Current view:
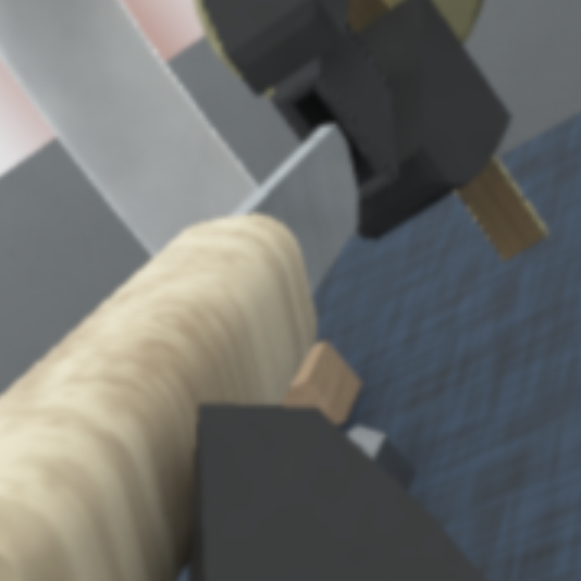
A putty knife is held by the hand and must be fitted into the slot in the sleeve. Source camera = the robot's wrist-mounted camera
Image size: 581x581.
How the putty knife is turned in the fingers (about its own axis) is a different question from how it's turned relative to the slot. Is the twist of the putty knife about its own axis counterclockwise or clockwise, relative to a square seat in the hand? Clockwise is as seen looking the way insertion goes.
Counterclockwise
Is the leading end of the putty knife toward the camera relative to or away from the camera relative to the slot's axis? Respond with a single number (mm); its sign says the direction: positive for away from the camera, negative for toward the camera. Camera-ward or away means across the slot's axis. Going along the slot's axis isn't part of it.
-0.9
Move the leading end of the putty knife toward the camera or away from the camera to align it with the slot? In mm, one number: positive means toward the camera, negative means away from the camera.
-0.9
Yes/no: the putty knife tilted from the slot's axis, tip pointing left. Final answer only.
No
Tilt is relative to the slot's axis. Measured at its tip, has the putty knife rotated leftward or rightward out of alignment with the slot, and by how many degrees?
Rightward, 9°
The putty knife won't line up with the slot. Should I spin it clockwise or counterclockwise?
Spin it 21° counterclockwise.
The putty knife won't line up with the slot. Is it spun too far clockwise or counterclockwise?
It's spun 21° too far clockwise.
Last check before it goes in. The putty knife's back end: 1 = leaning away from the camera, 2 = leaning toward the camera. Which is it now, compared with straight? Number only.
2
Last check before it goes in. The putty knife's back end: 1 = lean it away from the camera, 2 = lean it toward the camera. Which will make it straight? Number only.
1
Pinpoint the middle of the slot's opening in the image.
(335, 142)
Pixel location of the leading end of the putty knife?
(348, 165)
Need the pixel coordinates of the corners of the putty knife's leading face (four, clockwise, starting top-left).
(340, 143), (346, 141), (356, 188), (350, 189)
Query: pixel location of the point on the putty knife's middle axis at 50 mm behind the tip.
(279, 250)
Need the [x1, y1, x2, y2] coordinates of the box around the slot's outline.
[292, 90, 378, 191]
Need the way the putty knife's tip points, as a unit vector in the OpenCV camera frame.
[0.25, -0.30, 0.92]
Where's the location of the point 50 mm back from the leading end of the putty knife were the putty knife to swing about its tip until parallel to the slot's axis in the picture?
(351, 334)
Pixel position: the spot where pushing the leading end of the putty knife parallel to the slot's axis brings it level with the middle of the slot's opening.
(347, 135)
